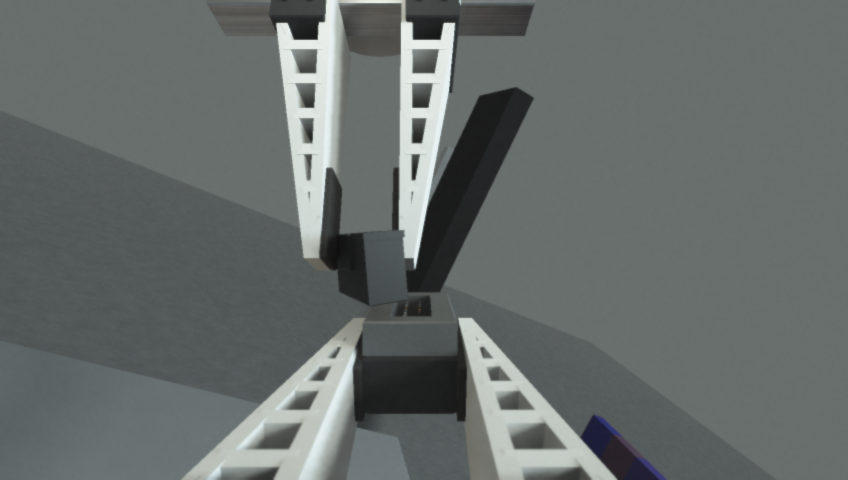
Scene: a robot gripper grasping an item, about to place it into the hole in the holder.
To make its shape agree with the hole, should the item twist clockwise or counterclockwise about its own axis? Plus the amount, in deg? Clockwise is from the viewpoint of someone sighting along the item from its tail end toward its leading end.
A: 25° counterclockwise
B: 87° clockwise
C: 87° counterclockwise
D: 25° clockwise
D

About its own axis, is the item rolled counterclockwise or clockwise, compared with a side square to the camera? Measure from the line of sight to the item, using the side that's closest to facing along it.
Counterclockwise

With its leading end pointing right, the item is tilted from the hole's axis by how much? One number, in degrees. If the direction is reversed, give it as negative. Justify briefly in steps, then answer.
Leading end at (370, 296)
10 mm back along its center line: (367, 263)
If it were straight, that would be at (370, 262)
The difference has a component of 2.7 px left
At about 3.37 px/mm, that's 2.7 / 3.37 = 0.8 mm
Its tail end leans asin(0.8 / 10) = 5° that way, so its leading end points right
Final answer: 5

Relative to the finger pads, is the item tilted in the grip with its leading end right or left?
Right

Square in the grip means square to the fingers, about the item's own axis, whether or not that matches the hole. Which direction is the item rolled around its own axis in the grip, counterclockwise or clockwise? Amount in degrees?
Counterclockwise, 25°

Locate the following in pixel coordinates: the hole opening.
(412, 304)

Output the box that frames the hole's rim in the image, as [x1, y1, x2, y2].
[389, 295, 431, 316]

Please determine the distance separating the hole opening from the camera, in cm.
12.9 cm

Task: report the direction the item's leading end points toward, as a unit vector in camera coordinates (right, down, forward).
[0.08, 1.00, 0.04]

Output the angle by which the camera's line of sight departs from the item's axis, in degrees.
81°

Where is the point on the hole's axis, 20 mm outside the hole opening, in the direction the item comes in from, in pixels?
(412, 238)

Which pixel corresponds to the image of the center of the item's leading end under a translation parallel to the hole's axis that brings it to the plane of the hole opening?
(370, 305)

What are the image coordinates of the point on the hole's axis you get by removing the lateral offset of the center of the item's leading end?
(412, 295)

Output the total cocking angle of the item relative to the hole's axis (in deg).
5°
